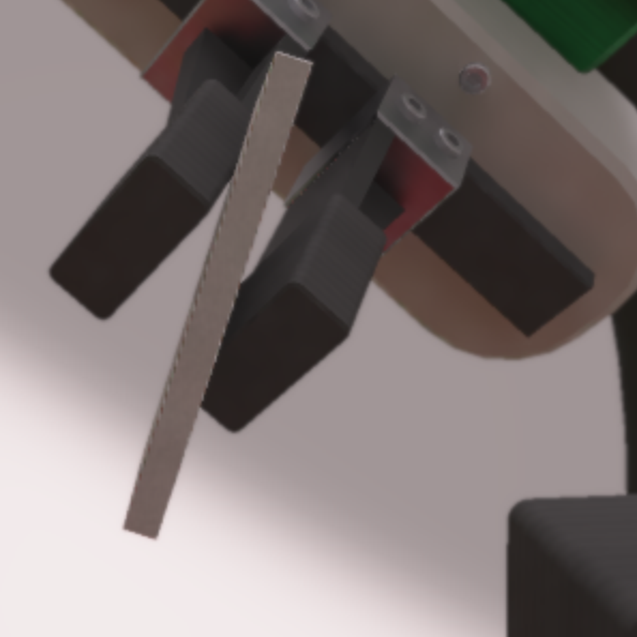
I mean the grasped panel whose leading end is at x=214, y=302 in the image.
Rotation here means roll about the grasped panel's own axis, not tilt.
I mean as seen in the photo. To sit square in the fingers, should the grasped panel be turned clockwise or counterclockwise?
Clockwise
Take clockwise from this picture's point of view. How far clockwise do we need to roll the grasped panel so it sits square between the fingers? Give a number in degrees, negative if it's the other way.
23
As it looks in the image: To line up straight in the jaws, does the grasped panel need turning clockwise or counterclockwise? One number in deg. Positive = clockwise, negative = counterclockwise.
23
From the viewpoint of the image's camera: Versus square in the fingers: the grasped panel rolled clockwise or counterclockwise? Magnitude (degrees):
Counterclockwise, 23°
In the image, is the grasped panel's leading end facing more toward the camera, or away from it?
Toward
